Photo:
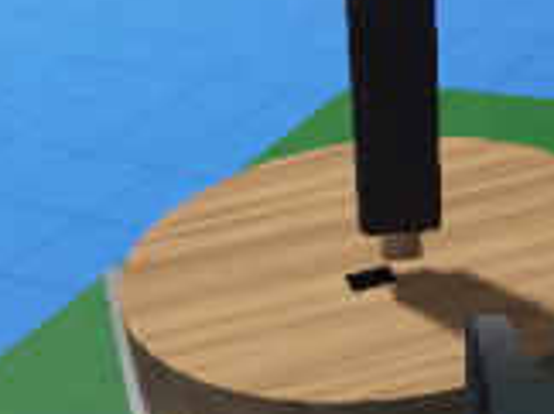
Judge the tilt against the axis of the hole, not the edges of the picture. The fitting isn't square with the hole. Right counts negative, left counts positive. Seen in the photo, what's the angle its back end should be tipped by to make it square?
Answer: 3.5°

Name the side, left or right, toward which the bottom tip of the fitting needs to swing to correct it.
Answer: right

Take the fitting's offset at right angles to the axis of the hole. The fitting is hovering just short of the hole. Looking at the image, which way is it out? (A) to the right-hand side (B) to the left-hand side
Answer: A
